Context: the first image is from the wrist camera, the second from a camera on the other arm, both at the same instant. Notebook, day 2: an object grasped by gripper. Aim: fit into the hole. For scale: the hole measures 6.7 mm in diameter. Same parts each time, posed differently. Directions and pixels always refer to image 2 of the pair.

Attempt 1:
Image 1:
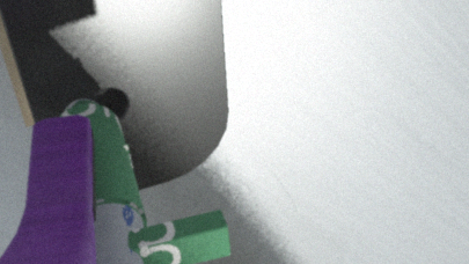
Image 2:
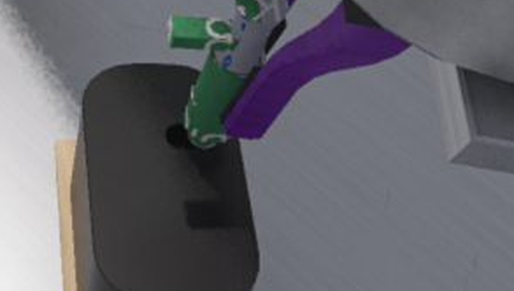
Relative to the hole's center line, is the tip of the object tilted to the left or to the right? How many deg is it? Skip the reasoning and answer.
Left, 6°
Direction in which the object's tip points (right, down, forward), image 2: [-0.09, 0.58, 0.81]

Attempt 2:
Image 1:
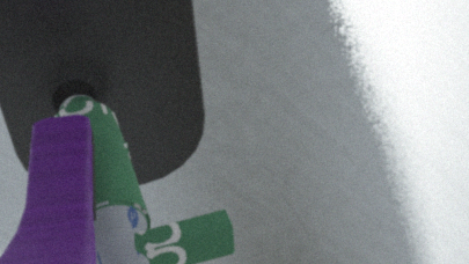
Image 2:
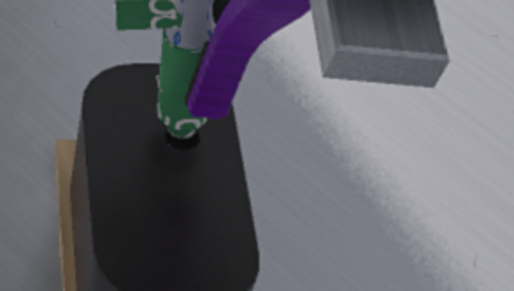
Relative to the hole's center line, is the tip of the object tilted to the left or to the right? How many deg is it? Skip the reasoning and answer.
Right, 5°
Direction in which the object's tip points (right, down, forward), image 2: [0.07, 0.68, 0.73]
